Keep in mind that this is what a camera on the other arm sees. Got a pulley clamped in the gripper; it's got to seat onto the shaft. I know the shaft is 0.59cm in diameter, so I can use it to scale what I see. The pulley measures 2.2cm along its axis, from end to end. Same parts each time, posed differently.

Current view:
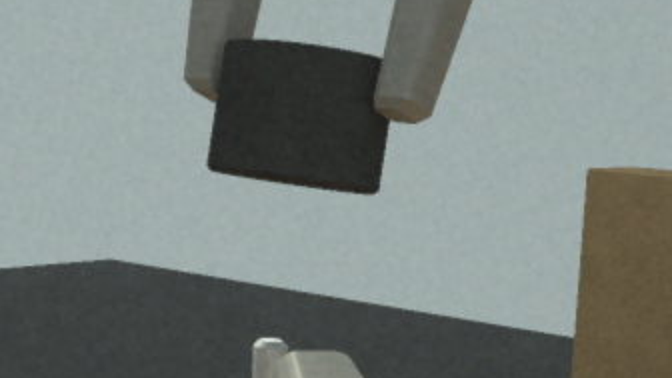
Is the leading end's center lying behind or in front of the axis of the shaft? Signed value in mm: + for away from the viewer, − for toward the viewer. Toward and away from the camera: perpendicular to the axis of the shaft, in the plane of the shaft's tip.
-0.2
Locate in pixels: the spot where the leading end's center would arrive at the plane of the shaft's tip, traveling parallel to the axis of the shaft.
[282, 341]
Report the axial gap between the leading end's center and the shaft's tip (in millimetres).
27.1 mm

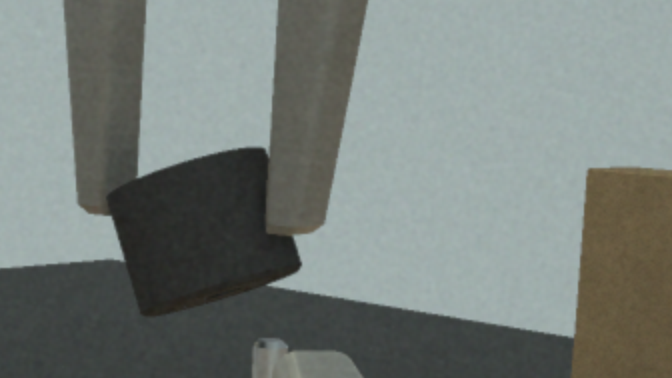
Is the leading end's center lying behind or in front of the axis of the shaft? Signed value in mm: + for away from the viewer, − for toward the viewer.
3.9
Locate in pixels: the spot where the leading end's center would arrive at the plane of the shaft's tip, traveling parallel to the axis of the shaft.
[220, 333]
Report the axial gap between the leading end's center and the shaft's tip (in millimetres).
6.9 mm

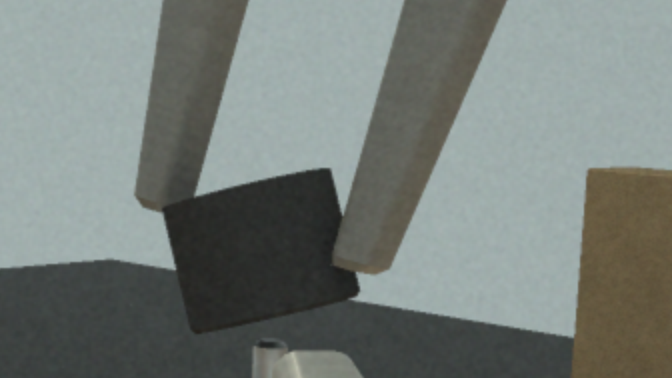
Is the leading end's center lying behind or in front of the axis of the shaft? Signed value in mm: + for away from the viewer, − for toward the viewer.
-3.7
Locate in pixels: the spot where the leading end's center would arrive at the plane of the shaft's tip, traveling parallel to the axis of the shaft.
[274, 344]
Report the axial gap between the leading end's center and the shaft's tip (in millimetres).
4.9 mm
